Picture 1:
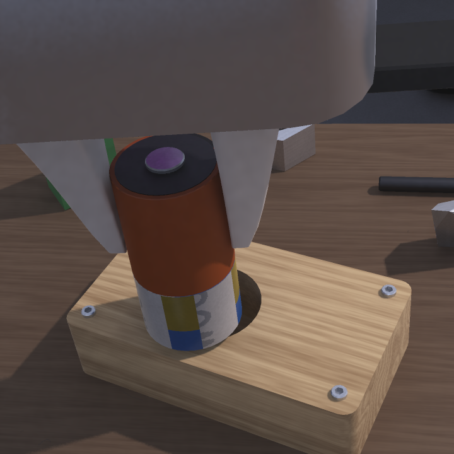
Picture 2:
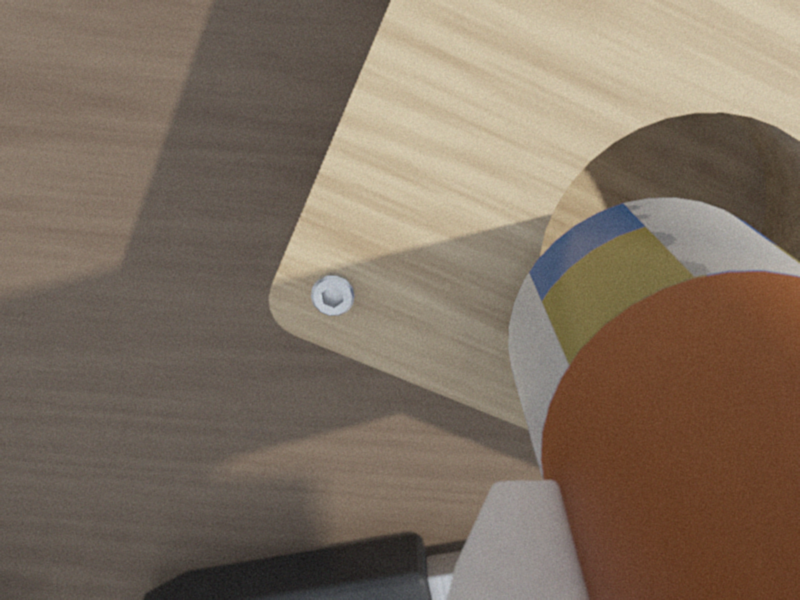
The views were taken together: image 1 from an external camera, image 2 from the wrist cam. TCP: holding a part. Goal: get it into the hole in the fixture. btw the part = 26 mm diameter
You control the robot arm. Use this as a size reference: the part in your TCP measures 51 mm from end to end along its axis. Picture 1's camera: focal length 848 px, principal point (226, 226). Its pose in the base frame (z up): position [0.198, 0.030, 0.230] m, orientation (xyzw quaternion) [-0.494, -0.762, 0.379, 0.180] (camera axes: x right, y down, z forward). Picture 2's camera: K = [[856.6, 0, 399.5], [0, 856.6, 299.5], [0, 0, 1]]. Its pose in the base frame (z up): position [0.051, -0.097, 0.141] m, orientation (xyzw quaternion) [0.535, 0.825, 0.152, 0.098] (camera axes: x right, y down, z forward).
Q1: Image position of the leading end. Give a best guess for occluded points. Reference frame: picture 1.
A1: (193, 314)
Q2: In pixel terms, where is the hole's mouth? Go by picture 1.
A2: (209, 301)
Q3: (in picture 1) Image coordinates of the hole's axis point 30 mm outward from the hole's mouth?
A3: (196, 217)
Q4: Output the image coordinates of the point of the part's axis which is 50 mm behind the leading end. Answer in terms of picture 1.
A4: (165, 162)
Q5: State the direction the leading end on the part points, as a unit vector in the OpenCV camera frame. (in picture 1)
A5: [0.10, 0.75, 0.65]
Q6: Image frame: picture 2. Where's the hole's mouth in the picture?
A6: (691, 266)
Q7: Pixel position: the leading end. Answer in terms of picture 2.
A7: (648, 333)
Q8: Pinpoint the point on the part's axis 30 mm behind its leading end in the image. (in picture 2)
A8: (783, 529)
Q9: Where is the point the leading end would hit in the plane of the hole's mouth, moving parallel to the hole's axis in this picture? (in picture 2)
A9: (643, 326)
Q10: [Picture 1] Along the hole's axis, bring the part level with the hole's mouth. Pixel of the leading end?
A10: (194, 318)
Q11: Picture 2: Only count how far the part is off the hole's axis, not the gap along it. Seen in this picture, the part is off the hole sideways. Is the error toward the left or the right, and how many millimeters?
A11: Toward the left, 3.9 mm
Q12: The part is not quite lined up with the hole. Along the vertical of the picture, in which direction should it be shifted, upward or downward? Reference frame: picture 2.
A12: Upward
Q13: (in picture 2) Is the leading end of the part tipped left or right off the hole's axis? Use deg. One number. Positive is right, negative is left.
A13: 0
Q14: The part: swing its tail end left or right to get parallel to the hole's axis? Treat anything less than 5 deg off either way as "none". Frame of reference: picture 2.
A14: none
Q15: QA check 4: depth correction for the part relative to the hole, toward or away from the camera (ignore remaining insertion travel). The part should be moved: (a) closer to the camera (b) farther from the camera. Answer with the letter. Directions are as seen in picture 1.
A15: b
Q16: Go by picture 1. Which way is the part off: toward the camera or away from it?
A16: Toward the camera, 5.1 mm.
